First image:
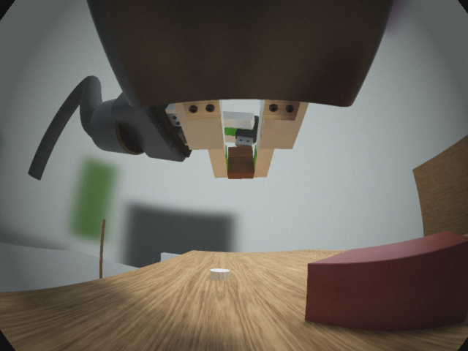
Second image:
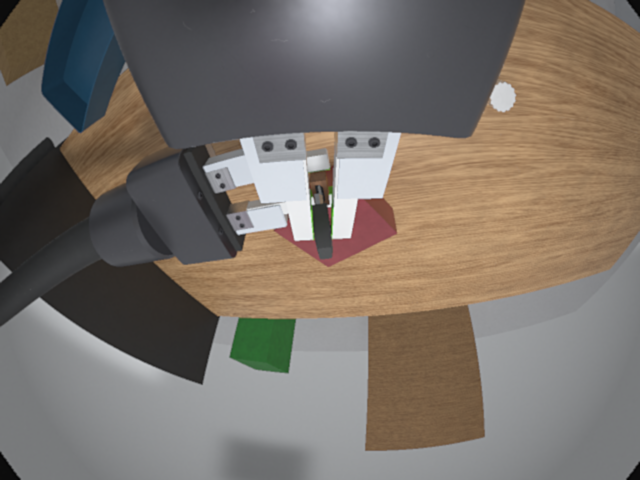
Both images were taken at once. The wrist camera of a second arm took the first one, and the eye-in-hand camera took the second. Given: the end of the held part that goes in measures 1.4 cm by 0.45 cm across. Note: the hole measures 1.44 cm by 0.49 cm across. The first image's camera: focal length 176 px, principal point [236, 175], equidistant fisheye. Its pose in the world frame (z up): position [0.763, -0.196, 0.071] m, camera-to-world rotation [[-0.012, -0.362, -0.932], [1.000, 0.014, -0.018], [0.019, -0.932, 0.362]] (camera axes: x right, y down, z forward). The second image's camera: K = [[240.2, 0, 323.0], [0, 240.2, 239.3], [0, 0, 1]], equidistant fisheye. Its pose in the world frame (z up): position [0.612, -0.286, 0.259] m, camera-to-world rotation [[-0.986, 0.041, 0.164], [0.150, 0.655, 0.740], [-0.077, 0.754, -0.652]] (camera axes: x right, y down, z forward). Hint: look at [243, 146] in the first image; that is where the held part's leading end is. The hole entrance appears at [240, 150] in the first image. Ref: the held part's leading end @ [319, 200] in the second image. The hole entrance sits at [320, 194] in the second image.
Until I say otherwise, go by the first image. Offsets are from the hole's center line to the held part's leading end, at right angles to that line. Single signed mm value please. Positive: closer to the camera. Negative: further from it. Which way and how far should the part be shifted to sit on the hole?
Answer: -1.1
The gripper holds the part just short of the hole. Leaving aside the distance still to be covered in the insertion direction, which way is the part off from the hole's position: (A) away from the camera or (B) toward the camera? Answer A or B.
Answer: B
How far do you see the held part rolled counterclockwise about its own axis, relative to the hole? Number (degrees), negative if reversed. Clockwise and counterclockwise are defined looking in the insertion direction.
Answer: -3
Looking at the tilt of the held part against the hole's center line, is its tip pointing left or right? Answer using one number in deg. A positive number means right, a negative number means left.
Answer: -14
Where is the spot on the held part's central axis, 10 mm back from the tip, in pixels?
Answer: [245, 137]
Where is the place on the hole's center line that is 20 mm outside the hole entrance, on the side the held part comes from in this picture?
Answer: [240, 132]
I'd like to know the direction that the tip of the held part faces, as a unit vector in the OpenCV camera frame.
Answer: [-0.23, 0.85, -0.48]
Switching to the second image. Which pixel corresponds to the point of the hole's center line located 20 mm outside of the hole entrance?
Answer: [321, 215]
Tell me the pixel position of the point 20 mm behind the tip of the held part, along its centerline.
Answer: [322, 227]
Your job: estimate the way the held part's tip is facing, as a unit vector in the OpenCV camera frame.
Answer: [-0.10, -0.86, 0.49]
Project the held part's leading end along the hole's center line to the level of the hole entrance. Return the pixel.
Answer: [319, 197]
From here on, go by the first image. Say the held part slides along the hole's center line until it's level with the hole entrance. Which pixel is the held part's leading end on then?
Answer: [243, 149]
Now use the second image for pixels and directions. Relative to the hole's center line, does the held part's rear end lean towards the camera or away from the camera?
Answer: Away
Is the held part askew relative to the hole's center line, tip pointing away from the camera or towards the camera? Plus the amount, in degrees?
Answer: 14 degrees towards
